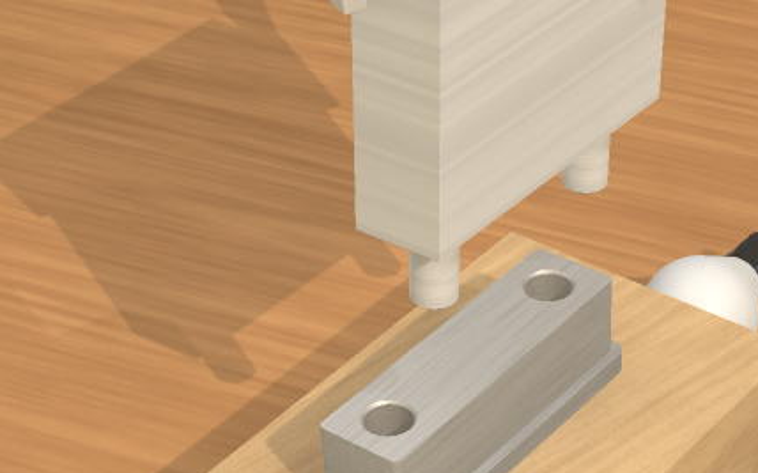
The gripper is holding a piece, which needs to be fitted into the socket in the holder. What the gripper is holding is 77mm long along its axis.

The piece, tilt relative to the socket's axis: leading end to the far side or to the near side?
Near side
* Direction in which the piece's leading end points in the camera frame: [-0.02, 0.78, 0.63]
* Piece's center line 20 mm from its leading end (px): (515, 135)
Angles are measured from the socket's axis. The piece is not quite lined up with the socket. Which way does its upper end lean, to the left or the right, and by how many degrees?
To the right, 2°
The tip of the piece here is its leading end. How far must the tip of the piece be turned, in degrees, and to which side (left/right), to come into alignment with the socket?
2 degrees, right
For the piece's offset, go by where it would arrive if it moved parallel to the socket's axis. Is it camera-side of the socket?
No.
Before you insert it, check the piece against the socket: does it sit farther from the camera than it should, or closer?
Farther
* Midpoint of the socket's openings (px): (471, 349)
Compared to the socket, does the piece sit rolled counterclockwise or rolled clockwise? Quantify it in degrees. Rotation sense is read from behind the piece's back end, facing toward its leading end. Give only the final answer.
Counterclockwise, 2°
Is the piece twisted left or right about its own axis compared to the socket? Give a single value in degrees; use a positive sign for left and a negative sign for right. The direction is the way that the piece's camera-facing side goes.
-2
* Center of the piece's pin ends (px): (512, 239)
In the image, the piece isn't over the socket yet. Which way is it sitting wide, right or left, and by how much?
Right, 7.6 mm
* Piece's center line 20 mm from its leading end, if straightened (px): (510, 139)
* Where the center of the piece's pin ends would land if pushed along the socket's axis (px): (513, 319)
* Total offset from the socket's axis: 11.3 mm
